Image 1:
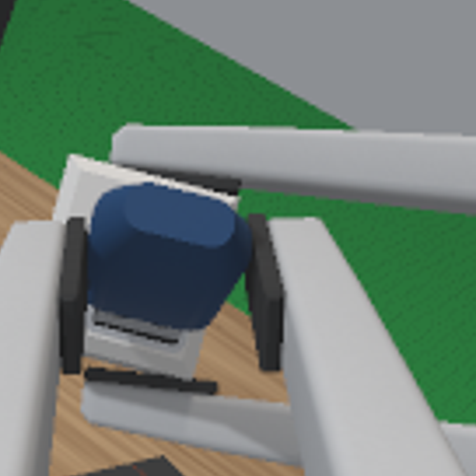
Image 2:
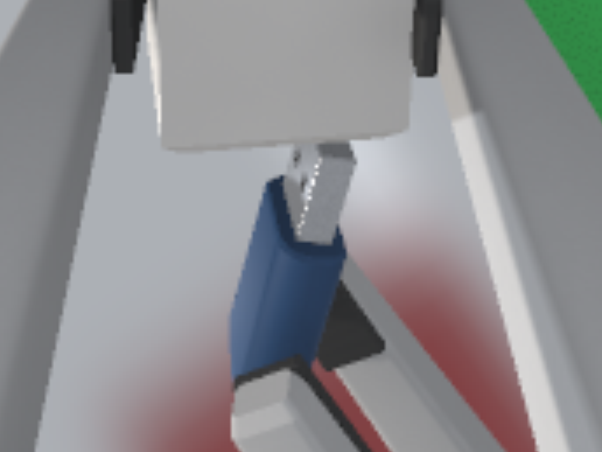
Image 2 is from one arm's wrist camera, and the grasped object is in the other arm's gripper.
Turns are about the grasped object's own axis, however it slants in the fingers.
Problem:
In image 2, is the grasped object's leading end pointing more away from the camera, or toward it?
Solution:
Toward

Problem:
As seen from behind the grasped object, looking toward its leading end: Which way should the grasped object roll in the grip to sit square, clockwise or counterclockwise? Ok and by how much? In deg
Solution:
13 degrees counterclockwise

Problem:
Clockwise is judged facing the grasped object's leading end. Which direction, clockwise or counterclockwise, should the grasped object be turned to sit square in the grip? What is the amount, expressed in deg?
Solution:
13 degrees clockwise

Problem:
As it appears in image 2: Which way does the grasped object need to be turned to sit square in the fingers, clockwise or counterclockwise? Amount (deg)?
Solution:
13 degrees clockwise

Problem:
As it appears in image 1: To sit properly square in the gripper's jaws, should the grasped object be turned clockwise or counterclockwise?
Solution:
Counterclockwise
